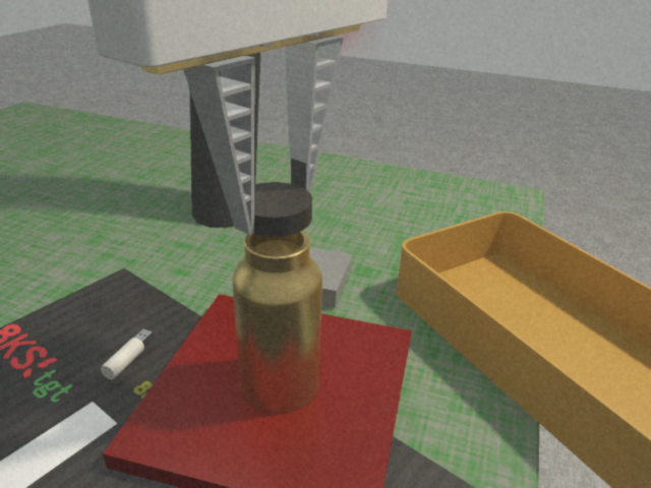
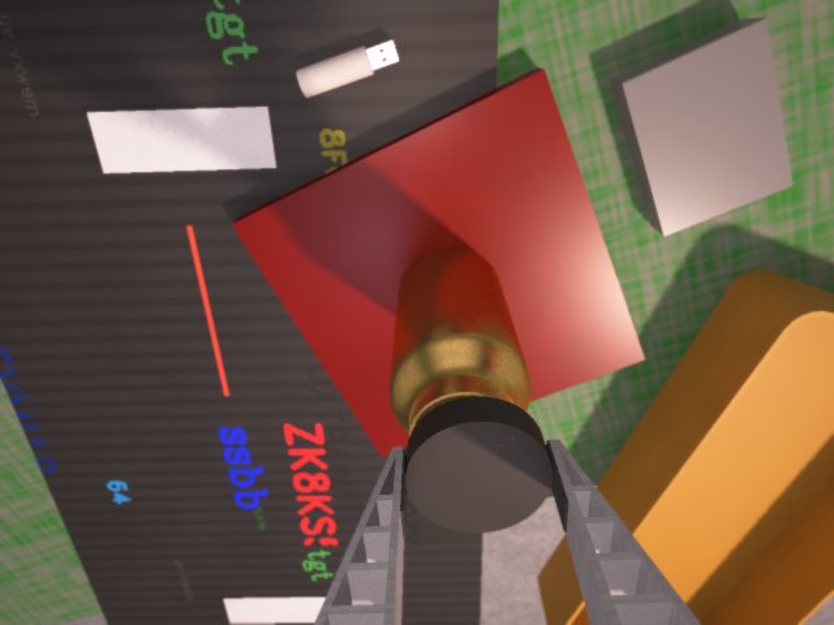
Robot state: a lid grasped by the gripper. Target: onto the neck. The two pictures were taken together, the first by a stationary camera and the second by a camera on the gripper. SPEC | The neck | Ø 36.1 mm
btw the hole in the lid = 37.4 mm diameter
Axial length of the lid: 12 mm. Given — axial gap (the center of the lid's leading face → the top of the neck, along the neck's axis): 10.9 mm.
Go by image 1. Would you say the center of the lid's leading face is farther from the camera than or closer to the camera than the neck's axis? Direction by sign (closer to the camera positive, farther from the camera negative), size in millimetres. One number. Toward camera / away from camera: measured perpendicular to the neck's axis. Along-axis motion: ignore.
-4.5

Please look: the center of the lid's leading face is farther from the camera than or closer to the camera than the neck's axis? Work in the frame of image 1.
Farther

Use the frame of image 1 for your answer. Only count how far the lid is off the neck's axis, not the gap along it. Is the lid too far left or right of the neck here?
left
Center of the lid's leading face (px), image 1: [274, 218]
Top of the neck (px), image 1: [277, 239]
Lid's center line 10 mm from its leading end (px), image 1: [273, 201]
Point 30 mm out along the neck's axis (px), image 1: [276, 189]
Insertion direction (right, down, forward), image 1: [-0.04, 0.85, 0.52]
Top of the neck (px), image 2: [465, 439]
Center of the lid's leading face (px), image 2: [475, 452]
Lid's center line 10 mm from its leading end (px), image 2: [478, 476]
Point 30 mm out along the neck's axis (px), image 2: [472, 511]
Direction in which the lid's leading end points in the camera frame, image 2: [0.01, -0.45, 0.89]
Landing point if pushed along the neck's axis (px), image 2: [472, 429]
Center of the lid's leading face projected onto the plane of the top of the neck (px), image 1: [274, 235]

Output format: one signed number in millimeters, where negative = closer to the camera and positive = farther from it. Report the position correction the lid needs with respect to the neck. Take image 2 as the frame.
3.8

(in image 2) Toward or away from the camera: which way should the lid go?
Away from the camera
